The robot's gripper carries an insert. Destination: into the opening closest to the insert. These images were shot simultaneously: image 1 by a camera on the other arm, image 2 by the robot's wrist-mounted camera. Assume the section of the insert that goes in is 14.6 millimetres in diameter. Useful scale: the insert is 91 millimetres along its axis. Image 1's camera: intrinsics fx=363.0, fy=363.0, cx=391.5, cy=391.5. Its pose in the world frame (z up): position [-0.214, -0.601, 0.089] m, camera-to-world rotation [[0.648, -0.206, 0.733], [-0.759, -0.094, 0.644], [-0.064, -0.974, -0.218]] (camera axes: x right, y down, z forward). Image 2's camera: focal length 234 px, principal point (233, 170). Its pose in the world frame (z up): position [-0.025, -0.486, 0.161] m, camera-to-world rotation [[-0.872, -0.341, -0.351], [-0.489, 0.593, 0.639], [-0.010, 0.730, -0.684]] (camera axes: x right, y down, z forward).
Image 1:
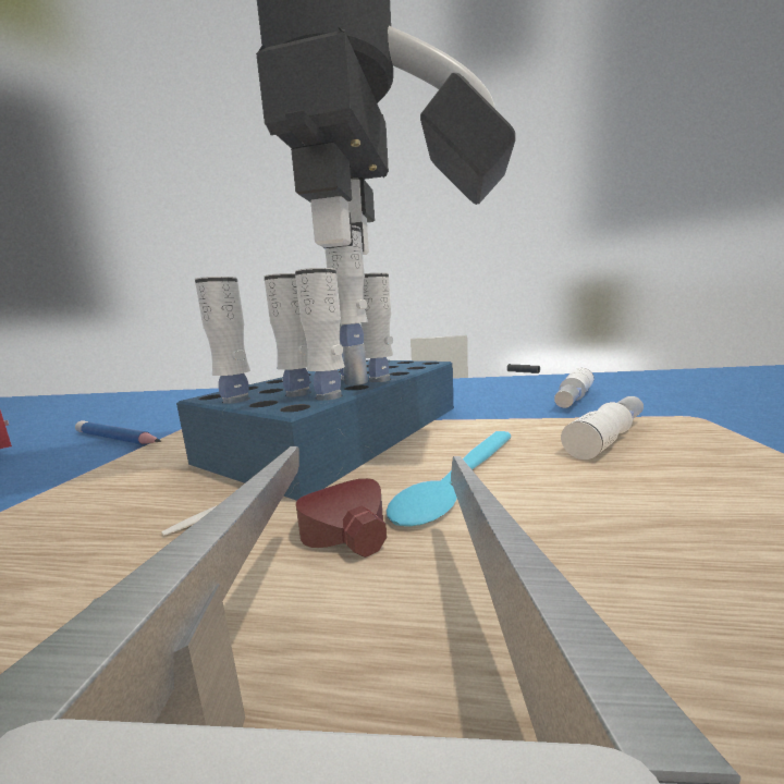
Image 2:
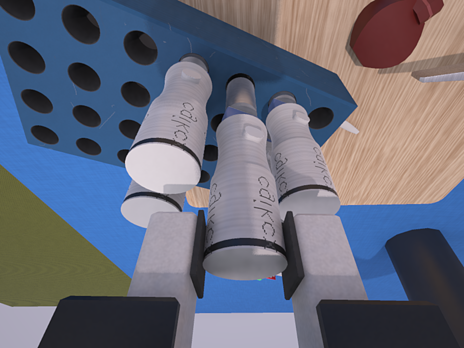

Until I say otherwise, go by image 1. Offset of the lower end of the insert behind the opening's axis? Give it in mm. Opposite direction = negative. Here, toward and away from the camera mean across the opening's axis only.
-0.1

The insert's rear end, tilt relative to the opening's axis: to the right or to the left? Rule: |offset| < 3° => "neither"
neither

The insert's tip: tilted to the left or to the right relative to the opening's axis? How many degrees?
0°
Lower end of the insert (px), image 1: (356, 383)
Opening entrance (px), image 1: (356, 387)
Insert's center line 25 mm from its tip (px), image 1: (352, 343)
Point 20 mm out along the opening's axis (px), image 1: (353, 356)
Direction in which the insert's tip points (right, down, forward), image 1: [0.07, 0.97, 0.22]
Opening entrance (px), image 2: (240, 87)
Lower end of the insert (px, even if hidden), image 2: (240, 90)
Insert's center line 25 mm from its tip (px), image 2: (241, 117)
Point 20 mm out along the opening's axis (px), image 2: (240, 108)
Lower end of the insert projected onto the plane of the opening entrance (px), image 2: (240, 87)
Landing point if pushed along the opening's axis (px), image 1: (356, 387)
